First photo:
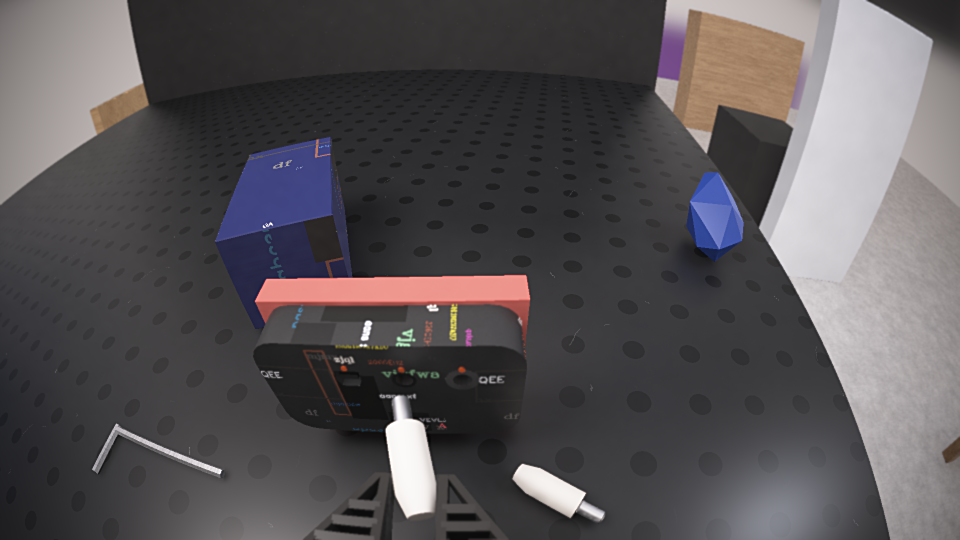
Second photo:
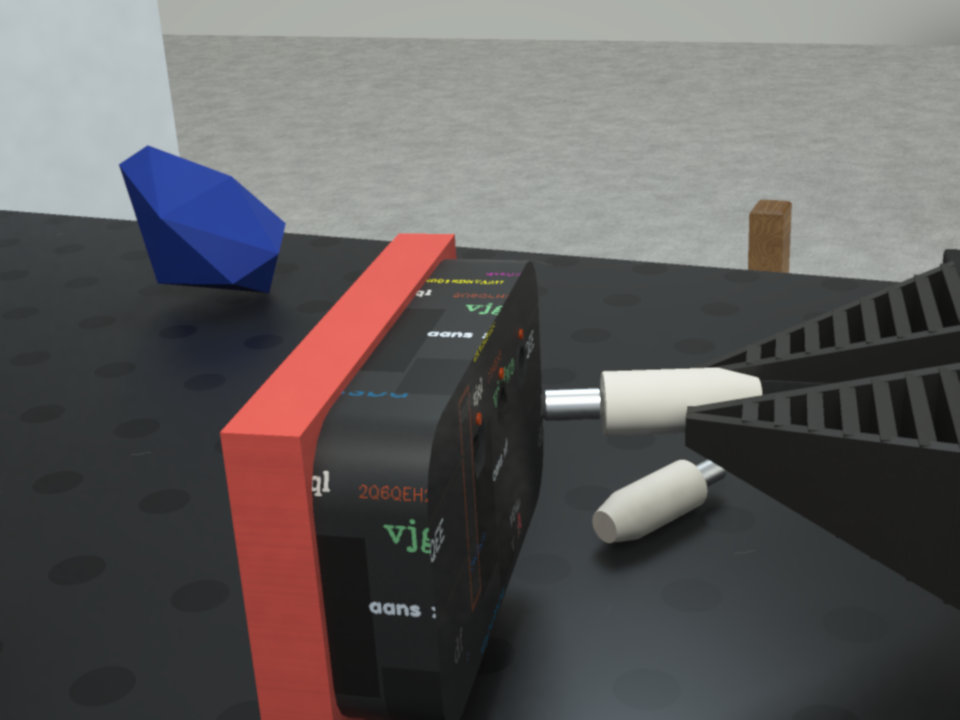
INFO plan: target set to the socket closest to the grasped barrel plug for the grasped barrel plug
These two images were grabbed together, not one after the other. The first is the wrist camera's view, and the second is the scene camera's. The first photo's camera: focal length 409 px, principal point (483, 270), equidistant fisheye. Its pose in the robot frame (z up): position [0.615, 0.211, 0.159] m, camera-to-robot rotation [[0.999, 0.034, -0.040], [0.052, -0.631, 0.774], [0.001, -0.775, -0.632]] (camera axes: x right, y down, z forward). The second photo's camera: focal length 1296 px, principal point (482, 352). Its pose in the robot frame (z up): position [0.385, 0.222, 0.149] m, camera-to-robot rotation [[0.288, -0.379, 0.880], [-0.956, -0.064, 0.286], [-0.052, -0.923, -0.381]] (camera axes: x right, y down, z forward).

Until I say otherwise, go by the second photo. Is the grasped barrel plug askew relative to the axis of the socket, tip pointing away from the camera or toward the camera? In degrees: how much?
Toward, 12°
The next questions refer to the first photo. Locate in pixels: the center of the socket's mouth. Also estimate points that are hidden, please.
(404, 380)
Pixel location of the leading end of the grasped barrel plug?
(400, 398)
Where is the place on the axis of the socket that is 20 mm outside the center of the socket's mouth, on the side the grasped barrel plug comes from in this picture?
(397, 434)
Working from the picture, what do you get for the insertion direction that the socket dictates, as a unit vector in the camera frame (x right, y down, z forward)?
[-0.03, -0.63, 0.77]
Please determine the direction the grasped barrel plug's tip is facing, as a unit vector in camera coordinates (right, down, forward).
[-0.25, -0.63, 0.74]
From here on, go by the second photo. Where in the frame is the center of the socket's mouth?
(502, 402)
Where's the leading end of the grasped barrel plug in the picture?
(541, 405)
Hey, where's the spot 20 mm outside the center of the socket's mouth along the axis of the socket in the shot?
(613, 407)
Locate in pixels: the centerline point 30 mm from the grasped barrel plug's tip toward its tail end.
(710, 400)
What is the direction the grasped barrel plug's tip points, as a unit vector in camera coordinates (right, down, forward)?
[-1.00, 0.03, 0.00]
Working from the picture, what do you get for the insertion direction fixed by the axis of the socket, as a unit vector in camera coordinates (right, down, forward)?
[-0.98, -0.03, 0.21]
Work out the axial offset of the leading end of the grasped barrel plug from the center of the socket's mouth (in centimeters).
0.72 cm
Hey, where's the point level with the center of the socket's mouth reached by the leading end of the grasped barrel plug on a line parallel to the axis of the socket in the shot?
(501, 404)
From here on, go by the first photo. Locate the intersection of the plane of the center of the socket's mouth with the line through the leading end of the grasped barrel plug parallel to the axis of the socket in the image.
(402, 380)
